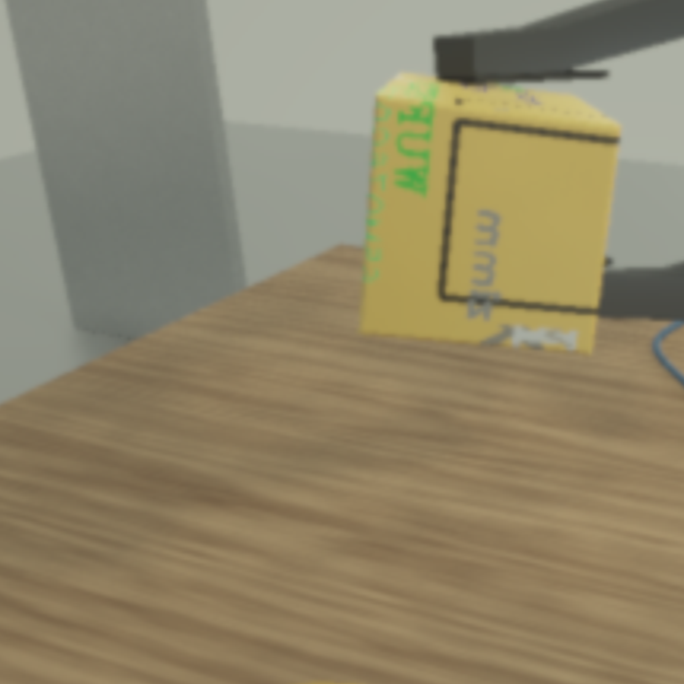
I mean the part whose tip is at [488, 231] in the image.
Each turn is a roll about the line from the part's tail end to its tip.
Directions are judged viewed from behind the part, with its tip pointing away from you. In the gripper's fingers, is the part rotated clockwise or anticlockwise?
anticlockwise

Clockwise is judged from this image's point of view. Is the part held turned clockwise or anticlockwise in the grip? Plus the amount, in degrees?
clockwise, 9°

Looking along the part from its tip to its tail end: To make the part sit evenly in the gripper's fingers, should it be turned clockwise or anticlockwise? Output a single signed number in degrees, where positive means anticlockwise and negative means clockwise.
9
